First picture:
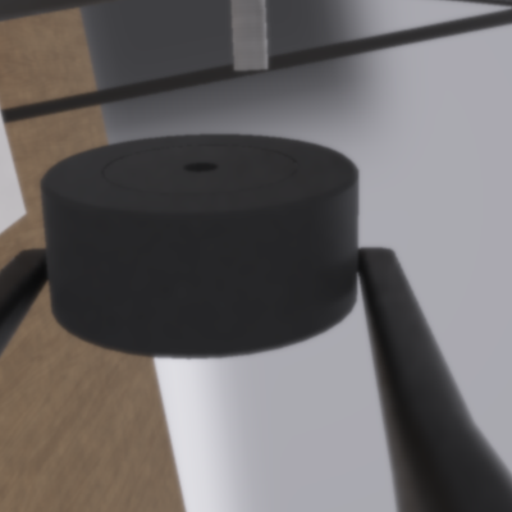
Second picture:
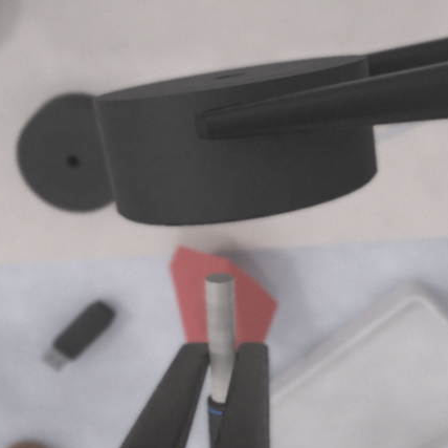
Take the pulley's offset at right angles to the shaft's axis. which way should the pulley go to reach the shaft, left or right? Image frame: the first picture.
right
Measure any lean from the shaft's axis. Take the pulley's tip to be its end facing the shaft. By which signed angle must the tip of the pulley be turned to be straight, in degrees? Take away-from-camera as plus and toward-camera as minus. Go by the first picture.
+7°
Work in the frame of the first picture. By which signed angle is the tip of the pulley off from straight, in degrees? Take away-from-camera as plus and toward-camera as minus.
-7°
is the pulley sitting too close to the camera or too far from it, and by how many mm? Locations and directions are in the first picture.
too close to the camera, 4.5 mm
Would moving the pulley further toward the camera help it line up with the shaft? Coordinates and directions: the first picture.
No
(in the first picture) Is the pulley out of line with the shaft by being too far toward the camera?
Yes
